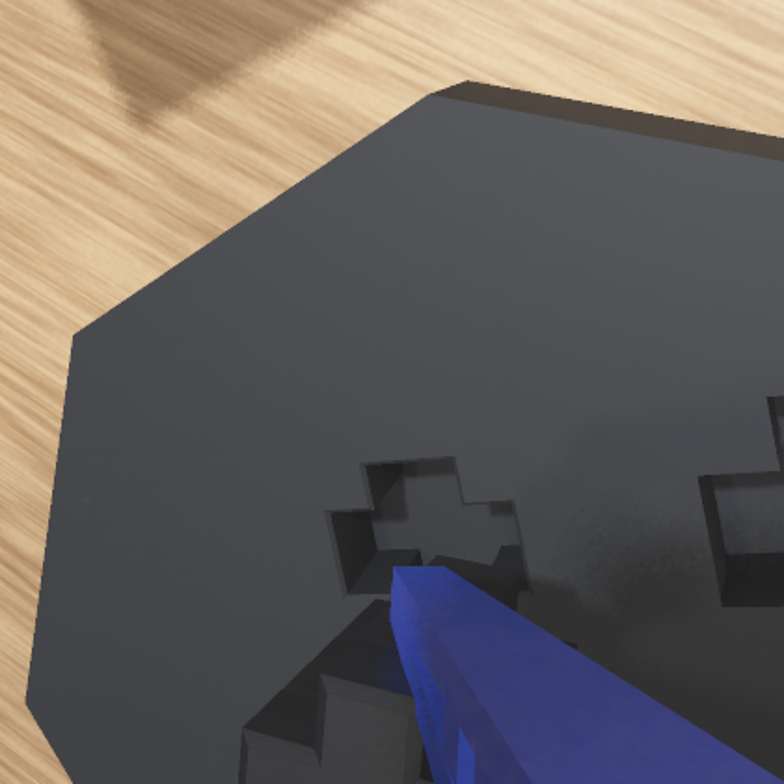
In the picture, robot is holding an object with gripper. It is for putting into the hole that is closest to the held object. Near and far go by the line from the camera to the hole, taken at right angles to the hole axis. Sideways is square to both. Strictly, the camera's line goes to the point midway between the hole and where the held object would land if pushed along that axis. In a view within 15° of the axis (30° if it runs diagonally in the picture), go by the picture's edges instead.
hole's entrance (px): (425, 552)
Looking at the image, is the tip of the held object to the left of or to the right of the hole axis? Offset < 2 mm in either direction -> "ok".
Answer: right
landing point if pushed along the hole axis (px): (516, 553)
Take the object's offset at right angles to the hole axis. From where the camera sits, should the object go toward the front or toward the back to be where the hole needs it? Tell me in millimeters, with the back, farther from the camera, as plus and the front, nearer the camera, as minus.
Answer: +5.4 mm
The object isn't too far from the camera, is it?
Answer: No, it isn't.
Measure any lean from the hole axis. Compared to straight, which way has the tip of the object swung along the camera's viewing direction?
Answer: Away from the camera
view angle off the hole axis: 27°
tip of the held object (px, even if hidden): (472, 657)
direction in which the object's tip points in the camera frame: [0.47, -0.02, 0.88]
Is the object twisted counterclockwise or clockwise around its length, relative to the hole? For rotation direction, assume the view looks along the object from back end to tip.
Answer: clockwise
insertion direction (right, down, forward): [0.45, -0.17, 0.88]
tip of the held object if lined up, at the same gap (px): (366, 651)
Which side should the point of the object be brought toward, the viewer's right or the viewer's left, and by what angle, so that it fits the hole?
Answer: The viewer's left, 5°
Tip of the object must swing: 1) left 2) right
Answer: 1
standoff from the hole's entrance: 24.5 mm
